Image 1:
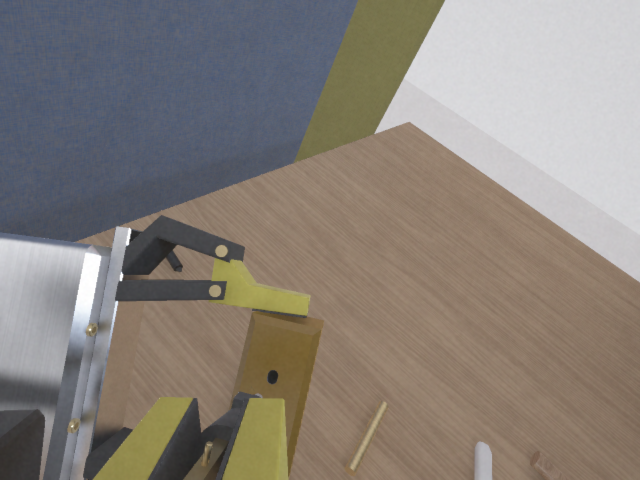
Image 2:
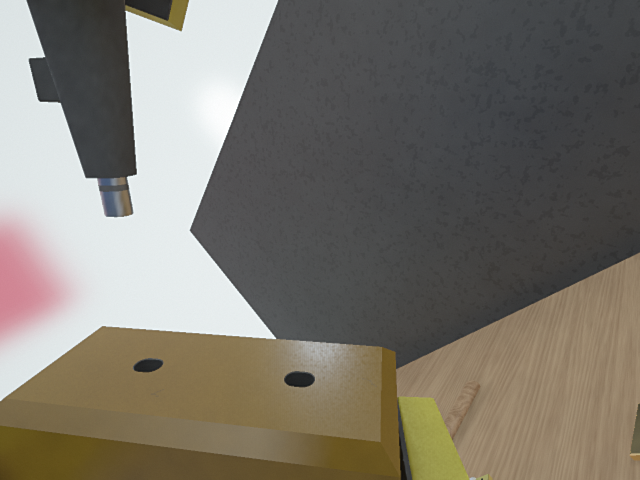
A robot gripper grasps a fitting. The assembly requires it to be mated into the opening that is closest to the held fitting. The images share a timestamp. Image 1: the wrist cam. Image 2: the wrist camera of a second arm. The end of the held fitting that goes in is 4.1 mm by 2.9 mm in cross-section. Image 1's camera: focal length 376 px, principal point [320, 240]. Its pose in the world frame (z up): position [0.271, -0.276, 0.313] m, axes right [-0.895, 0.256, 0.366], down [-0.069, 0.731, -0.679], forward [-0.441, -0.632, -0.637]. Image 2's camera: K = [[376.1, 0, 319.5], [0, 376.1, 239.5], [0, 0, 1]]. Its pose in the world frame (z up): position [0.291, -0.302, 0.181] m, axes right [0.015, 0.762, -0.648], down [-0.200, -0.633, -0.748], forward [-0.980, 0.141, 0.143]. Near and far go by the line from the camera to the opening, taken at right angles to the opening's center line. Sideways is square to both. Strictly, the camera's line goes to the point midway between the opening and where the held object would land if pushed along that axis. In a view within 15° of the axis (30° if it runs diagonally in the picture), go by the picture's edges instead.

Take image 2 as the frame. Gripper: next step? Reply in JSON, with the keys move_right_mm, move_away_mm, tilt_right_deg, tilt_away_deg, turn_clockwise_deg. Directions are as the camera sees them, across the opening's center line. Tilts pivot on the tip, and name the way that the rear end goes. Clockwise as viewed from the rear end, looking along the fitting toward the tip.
{"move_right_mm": 0.1, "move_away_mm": -0.2, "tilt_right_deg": 0, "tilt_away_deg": 0, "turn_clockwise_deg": 0}

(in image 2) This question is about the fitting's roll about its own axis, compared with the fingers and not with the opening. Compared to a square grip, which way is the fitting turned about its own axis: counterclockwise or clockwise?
clockwise

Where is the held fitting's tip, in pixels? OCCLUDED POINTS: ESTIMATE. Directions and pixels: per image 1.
[257, 400]

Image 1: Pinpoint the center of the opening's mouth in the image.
[272, 377]

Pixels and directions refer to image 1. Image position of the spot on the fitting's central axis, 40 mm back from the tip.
[208, 473]

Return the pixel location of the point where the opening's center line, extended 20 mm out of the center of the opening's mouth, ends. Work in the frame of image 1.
[260, 395]

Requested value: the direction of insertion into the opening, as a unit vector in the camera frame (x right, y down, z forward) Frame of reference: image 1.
[0.05, 0.10, 0.99]

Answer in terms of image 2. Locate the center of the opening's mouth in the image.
[148, 365]

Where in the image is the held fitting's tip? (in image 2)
[119, 214]

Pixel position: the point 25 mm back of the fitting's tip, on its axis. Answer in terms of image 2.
[81, 22]

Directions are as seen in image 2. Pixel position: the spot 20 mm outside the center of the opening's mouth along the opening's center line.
[126, 252]

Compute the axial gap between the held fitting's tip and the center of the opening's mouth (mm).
25.7 mm

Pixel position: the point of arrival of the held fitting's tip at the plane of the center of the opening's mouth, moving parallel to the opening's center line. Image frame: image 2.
[147, 364]

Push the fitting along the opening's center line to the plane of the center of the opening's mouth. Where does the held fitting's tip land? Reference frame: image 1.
[273, 376]
